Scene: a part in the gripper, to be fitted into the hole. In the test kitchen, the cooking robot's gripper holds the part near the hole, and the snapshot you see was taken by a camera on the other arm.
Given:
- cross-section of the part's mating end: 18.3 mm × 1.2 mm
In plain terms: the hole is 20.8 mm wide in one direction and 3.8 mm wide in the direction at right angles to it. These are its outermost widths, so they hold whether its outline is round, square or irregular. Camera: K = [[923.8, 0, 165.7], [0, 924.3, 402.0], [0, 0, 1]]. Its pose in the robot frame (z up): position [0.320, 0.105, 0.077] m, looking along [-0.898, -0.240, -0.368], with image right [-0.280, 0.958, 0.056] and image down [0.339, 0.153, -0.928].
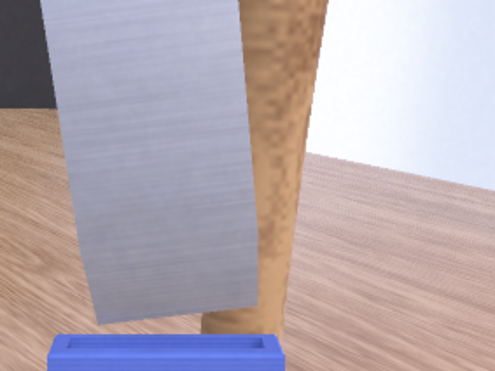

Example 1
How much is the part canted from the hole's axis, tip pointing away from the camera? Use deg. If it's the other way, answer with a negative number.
0.8

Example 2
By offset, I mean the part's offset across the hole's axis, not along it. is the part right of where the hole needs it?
yes

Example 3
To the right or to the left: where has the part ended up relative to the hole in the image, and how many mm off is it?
To the right, 1.2 mm

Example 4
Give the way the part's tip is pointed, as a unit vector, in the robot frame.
[-0.05, 0.17, -0.98]

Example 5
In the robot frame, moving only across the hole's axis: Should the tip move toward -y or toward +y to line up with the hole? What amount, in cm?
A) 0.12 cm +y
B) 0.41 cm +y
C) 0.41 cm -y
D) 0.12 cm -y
D

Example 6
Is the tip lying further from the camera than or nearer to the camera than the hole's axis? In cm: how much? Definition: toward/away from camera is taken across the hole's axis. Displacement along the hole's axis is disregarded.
0.00 cm

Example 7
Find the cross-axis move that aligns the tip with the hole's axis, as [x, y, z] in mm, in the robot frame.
[0.3, -1.2, -0.1]

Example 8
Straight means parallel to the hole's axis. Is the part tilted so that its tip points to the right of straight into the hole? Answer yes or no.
yes

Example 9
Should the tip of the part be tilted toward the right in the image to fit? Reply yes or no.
no
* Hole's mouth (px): (166, 343)
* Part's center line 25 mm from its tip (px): (147, 65)
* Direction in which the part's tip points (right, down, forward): [0.12, 0.92, 0.36]
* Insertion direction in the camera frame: [0.00, 0.94, 0.35]
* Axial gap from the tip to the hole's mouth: 0.31 cm
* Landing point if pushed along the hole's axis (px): (177, 343)
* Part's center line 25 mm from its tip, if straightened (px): (178, 63)
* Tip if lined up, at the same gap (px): (166, 314)
